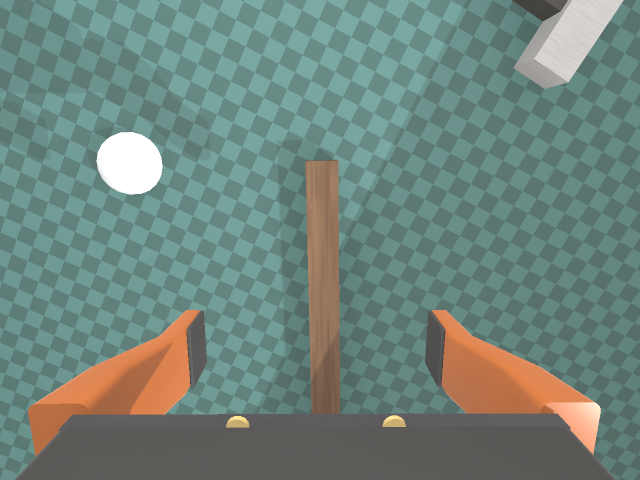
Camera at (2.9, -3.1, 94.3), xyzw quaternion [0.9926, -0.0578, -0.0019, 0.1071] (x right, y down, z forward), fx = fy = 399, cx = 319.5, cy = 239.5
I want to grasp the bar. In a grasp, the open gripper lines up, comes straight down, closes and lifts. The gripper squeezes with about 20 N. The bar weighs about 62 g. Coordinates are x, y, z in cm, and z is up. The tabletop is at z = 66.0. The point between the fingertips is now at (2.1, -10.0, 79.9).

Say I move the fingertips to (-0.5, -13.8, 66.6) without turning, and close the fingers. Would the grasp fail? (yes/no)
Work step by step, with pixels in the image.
Open fingertips: (228, 307) and (345, 306)
Their height above the table: 0.6 cm
Way in: clear.
The fingers overlap it by 1.8 cm from their tips.
Width at the pads: 2.0 cm
Once gripped, the pads press on it head-on.
Weight: about 62 g
Center of mass: (323, 306), 0.3 cm horizontally from the middle of where it's gripped
The pads can hold that.
Answer: no
